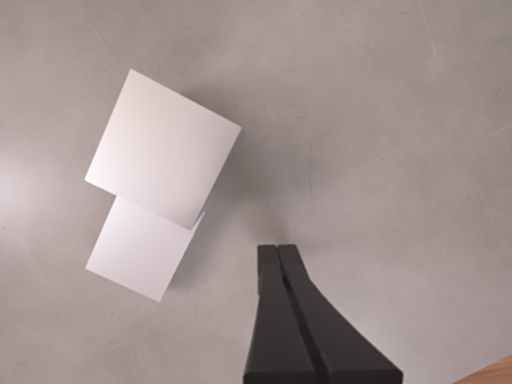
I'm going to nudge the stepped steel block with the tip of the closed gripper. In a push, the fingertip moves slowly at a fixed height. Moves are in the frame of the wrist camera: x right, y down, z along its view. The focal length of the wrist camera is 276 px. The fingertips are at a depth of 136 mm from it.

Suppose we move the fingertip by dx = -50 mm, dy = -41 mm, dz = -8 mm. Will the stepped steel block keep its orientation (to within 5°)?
Yes

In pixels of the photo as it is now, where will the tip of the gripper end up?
(170, 167)
